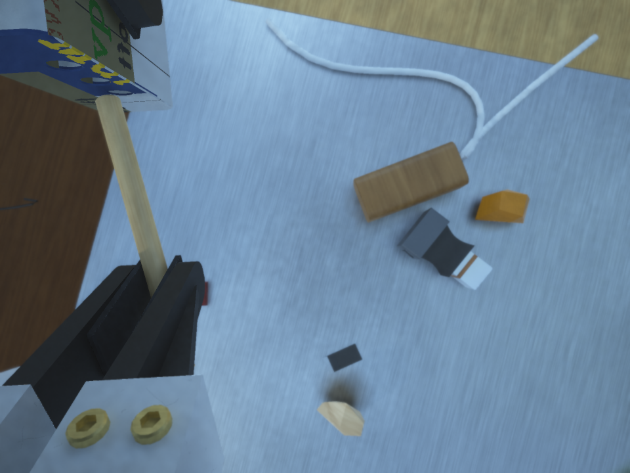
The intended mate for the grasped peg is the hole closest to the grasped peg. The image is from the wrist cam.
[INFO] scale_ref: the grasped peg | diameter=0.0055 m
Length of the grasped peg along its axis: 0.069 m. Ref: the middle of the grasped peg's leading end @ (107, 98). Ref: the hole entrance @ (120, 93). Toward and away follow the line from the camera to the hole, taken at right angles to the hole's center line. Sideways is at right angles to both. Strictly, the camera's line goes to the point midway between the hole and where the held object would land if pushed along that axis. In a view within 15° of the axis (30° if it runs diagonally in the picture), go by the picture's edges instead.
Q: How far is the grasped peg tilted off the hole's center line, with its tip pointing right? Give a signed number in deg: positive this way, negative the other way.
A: -8.4
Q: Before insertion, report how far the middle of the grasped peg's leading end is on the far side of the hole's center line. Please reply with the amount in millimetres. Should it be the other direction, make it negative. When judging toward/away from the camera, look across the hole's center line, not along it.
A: -2
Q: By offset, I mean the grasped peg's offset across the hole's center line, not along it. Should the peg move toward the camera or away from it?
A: away
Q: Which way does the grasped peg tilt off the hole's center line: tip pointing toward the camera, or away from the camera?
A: away
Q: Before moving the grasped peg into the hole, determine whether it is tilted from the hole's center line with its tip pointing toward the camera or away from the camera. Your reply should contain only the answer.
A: away
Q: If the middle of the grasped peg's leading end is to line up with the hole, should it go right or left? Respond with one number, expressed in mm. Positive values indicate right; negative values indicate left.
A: 3
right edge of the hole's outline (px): (133, 94)
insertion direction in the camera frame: [-0.06, -0.99, -0.12]
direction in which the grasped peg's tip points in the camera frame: [-0.26, -0.97, -0.04]
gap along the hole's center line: 2 mm
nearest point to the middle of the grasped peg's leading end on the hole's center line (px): (121, 101)
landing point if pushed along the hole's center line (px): (106, 90)
